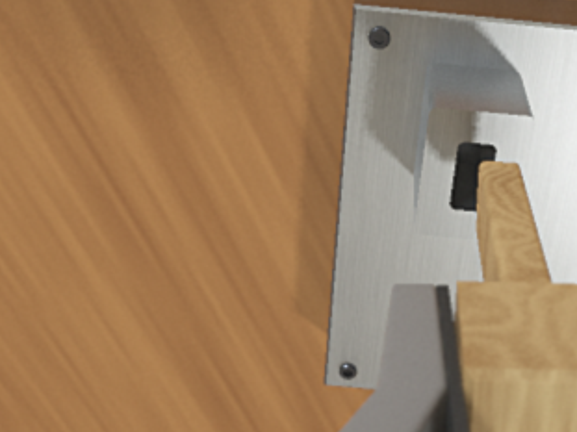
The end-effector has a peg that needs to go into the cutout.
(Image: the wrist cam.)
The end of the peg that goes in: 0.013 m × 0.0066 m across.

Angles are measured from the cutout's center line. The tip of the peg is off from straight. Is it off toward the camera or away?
away

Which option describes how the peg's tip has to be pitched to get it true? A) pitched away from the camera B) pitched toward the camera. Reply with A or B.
B

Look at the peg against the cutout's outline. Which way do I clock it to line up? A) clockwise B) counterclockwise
A

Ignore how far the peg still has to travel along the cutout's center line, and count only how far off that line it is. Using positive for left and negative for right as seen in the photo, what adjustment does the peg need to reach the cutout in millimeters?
+3.6 mm

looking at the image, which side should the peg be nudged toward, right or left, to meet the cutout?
left

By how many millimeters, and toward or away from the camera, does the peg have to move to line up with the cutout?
2.4 mm away from the camera.
